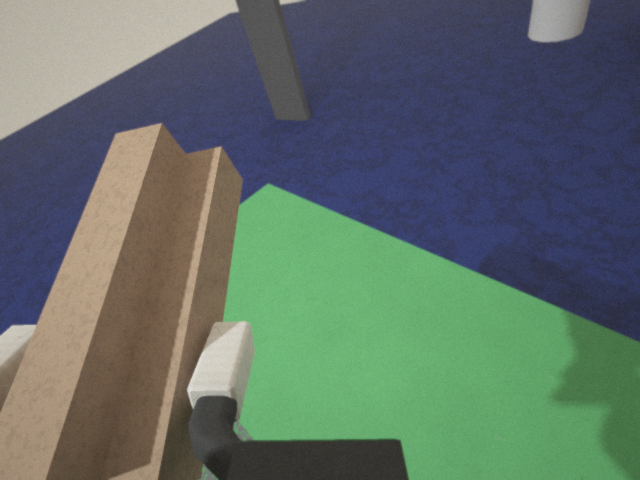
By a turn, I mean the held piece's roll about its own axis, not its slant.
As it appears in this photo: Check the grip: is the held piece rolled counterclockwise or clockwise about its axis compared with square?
counterclockwise

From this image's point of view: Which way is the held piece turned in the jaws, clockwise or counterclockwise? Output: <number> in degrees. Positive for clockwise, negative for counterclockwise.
-13

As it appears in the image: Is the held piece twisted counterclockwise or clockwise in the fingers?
counterclockwise

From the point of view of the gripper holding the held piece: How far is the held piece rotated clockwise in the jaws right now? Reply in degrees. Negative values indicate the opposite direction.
-13
